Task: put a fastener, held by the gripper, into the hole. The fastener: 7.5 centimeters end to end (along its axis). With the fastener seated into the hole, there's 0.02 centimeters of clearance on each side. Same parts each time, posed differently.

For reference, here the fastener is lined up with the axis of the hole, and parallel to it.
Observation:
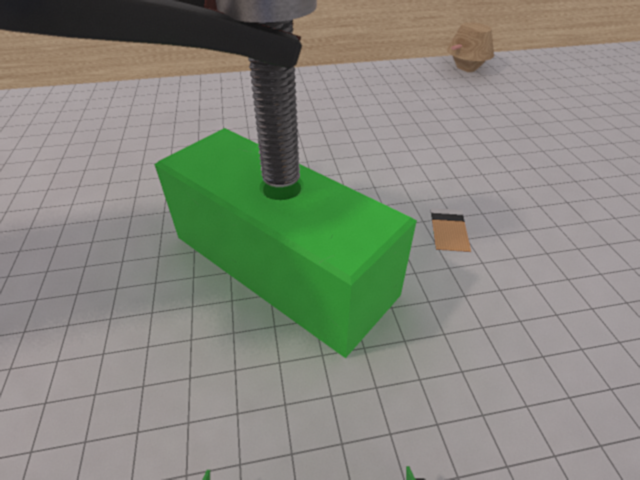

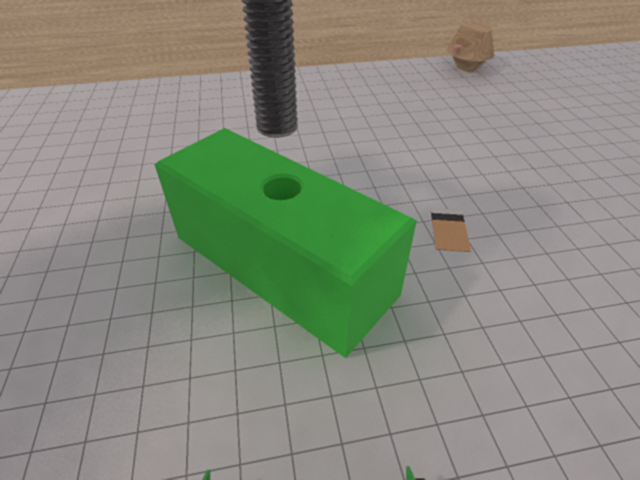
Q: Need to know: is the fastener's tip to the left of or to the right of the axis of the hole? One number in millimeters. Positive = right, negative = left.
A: 0
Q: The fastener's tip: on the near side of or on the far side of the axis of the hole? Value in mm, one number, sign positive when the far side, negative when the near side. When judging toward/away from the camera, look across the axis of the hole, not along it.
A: 0
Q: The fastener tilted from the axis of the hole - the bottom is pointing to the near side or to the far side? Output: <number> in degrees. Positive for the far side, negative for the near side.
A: 0

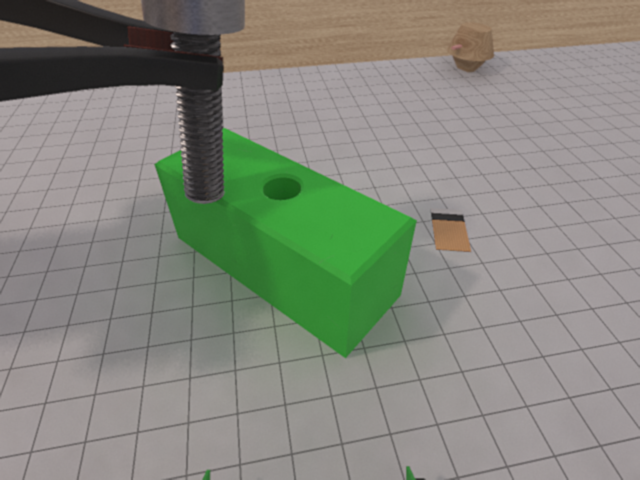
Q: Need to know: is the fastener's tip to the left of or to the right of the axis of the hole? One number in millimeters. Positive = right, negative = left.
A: -32
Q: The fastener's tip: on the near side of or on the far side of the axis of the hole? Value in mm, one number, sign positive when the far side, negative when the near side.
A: 0
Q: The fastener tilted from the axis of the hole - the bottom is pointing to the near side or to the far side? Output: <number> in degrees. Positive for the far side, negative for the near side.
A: -4

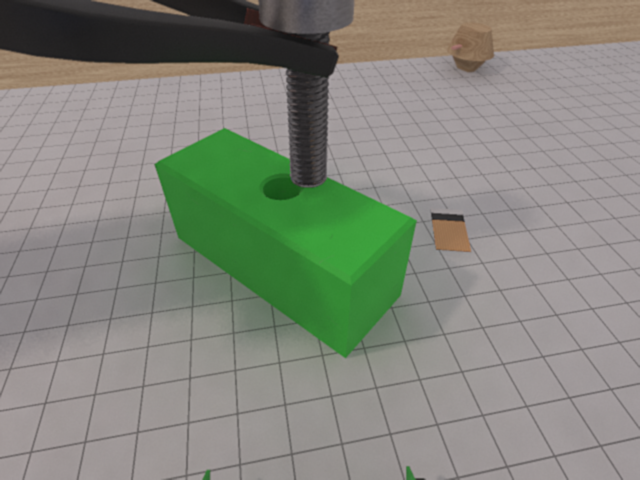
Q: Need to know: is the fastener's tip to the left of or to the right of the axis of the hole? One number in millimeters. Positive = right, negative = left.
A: 12
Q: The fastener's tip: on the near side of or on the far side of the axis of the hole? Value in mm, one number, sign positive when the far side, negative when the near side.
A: 5
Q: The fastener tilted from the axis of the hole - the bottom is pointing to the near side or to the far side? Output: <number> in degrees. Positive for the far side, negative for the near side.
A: 1

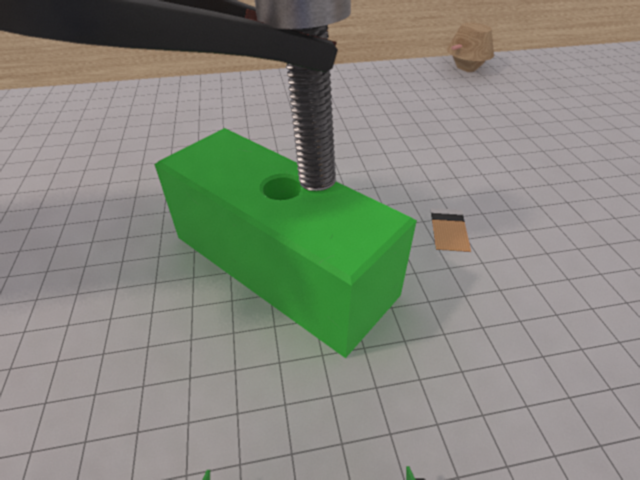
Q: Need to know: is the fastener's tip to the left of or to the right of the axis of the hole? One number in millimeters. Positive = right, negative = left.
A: 15
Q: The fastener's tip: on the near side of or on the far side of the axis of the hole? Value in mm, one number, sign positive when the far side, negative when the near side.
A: 1
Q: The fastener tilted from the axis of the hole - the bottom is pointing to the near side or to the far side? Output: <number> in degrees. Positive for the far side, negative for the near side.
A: -3
